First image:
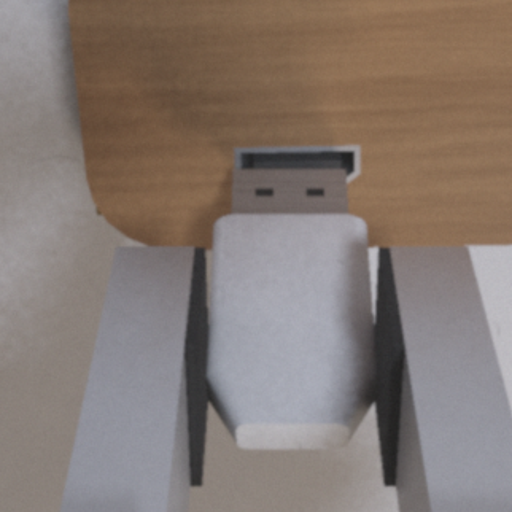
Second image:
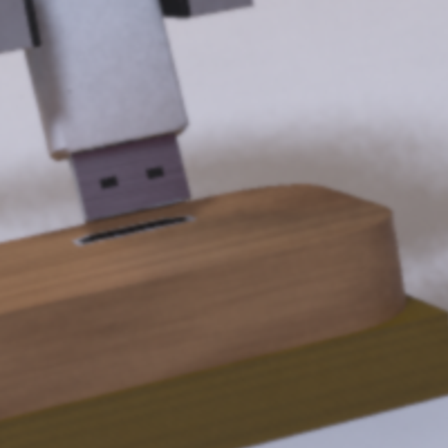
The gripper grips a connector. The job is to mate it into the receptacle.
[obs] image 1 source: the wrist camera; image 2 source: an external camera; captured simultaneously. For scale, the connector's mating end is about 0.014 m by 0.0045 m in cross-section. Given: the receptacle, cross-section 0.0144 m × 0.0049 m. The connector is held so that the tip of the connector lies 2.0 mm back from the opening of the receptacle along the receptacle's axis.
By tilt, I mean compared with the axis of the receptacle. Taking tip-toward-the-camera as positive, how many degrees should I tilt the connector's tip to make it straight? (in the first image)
-16 degrees
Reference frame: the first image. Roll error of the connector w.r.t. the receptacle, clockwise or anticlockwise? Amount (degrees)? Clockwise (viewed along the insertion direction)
clockwise, 1°
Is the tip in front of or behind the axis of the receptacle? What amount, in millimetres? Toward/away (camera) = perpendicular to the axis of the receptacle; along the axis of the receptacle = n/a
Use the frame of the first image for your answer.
behind, 0.5 mm
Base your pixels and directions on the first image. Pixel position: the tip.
(289, 180)
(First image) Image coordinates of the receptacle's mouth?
(297, 168)
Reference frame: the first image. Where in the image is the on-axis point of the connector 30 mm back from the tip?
(291, 379)
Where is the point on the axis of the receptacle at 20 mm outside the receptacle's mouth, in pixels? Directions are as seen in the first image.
(300, 254)
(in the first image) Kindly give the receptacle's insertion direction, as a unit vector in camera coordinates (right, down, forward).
[0.00, -0.46, 0.89]
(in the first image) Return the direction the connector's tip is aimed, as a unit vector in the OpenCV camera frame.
[0.00, -0.69, 0.73]
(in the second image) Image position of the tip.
(136, 212)
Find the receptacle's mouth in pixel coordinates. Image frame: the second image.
(132, 229)
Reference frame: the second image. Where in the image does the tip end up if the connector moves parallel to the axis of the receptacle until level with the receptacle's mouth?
(139, 227)
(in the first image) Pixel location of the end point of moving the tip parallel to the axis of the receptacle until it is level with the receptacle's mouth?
(289, 172)
